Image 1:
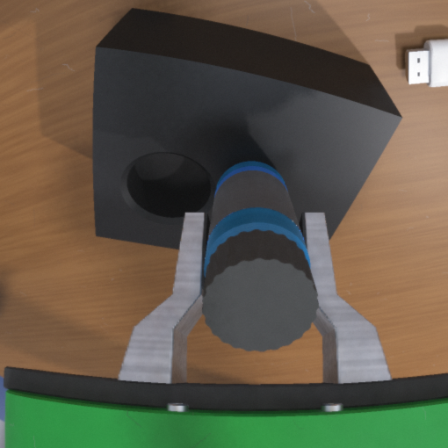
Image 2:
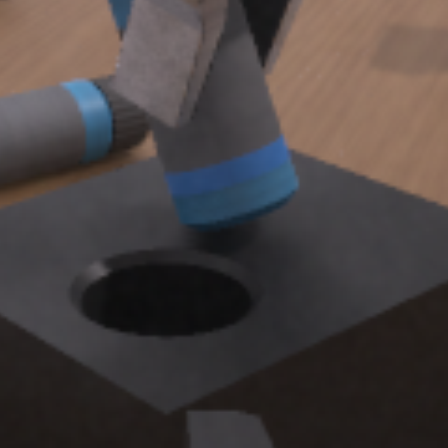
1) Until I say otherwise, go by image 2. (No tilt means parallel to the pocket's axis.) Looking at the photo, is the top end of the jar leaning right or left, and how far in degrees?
Left, 17.7°
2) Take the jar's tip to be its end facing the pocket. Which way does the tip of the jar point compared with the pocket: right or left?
Right
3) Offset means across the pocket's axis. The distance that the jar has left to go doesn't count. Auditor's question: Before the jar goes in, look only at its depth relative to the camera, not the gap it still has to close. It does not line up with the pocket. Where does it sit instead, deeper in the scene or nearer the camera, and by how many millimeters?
Deeper in the scene, 26 mm
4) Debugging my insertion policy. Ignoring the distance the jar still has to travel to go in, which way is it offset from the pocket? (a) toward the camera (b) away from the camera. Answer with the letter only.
b
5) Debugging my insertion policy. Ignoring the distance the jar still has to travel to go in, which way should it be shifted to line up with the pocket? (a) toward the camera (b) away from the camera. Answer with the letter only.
a
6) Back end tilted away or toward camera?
away
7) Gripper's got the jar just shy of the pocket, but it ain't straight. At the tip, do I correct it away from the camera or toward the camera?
Away
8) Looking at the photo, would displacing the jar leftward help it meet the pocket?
Yes
